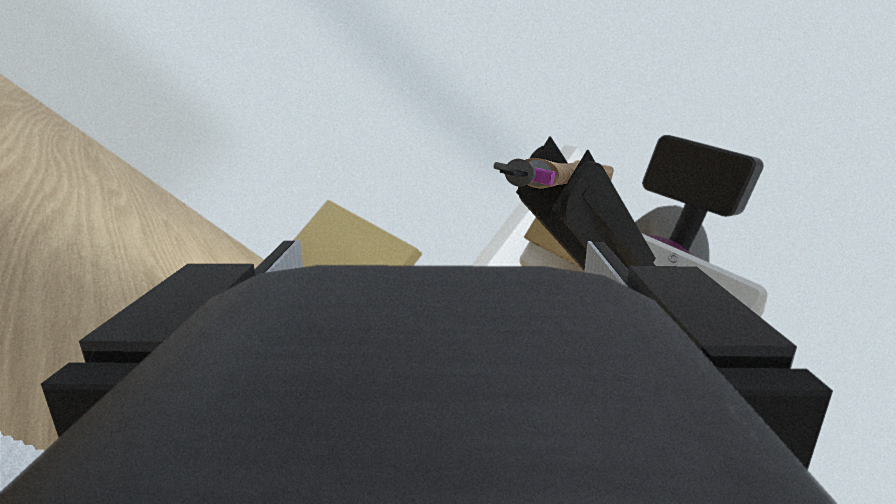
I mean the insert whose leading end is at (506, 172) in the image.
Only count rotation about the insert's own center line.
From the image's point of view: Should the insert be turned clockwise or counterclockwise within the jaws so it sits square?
Clockwise
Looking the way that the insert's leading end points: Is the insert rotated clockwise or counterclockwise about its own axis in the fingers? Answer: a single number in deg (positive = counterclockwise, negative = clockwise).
-9
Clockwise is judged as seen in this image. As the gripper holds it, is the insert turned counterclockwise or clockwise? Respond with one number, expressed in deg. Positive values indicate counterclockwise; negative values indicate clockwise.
9
